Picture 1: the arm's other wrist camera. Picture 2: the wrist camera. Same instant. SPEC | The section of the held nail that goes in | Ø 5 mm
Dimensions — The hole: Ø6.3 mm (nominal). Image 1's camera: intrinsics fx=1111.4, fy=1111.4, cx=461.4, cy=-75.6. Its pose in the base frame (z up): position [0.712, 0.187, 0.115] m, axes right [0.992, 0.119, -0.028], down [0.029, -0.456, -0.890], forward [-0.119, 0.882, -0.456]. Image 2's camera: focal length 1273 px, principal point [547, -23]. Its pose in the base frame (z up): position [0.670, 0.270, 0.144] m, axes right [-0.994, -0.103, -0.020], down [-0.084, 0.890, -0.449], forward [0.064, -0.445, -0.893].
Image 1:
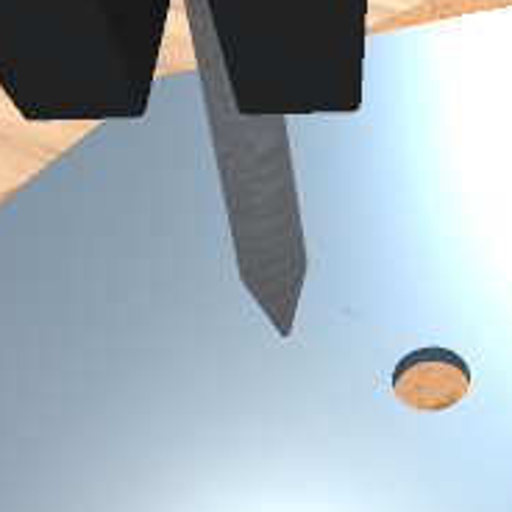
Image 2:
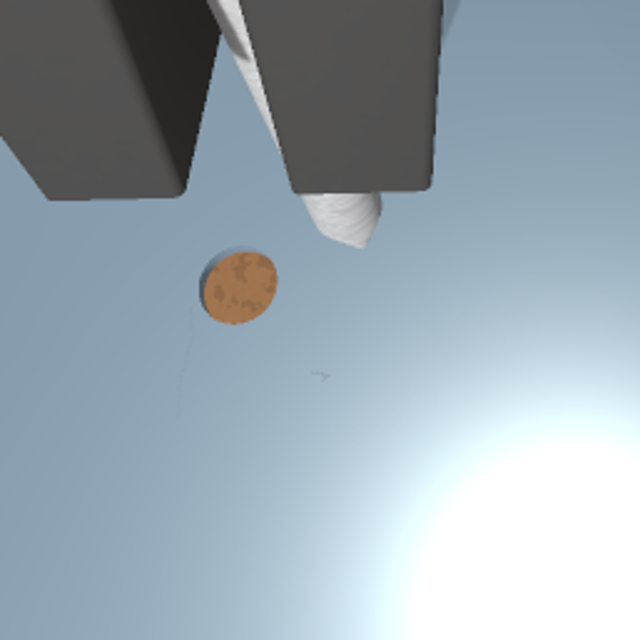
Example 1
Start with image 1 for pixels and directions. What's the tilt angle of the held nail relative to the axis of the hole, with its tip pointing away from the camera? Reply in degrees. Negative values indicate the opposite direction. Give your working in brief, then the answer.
If it were straight, the held nail would be seen about 44° from end-on
It's seen about 39° from end-on
Its rear end leans 44 - 39 = 5° towards the camera, so its tip points away from the camera
Answer: 5

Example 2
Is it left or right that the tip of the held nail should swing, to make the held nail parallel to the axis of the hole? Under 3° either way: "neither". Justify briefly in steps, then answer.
Tip at [285, 332]
10 mm back along its center line: [269, 242]
If it were straight, that would be at [271, 233]
The difference has a component of 2.4 px left
At about 14.06 px/mm, that's 2.4 / 14.06 = 0.2 mm
Its rear end leans asin(0.2 / 10) = 1° that way, so its tip points right
Answer: neither

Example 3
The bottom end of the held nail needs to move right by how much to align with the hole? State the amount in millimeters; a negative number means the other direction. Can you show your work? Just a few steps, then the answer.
Tip at [285, 332], hole at [431, 377]
Gap along the axis ≈ 6.7 mm
Pushed straight in, it lands at [293, 393]
Its miss has a component of 138.3 px left
Scale that way ≈ 12.61 px/mm
Offset = 138.3 / 12.61 = 11.0 mm
Answer: 11.0

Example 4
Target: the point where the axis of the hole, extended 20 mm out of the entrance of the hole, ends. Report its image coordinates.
[419, 183]

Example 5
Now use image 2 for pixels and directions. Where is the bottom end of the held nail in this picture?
[362, 244]

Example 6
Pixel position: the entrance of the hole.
[238, 284]

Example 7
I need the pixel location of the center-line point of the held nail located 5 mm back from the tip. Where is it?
[352, 220]

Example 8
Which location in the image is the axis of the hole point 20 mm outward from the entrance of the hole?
[166, 214]

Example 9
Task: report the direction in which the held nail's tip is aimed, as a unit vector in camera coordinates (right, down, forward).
[0.02, 0.53, 0.85]

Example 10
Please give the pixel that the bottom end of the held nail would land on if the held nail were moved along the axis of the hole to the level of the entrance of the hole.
[374, 265]

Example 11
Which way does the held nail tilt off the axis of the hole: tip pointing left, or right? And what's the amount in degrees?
0°
